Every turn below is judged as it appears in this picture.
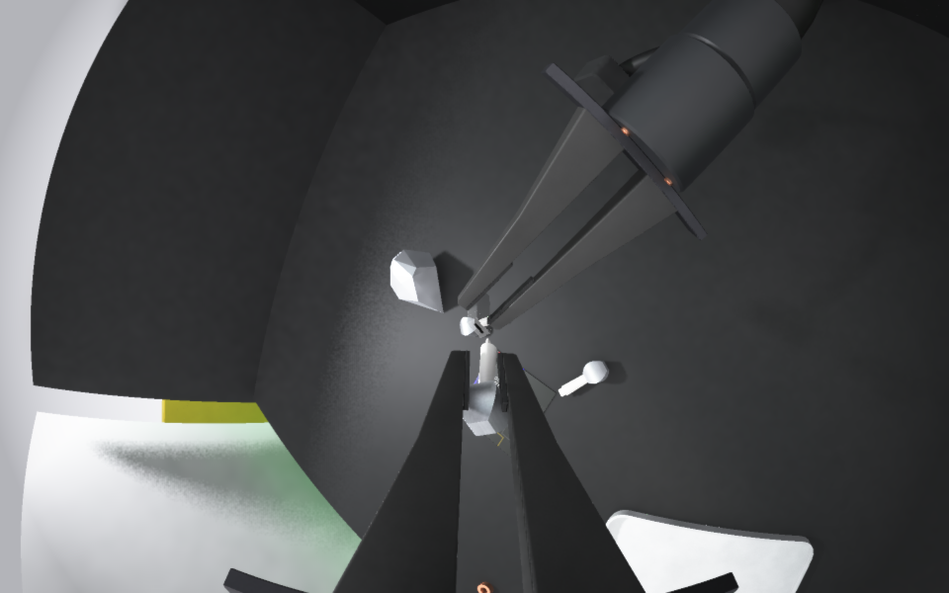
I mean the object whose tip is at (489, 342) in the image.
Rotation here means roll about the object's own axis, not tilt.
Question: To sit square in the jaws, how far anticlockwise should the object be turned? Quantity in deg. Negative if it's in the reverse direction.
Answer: -26

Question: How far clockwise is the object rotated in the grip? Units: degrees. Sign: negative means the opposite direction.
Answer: -26
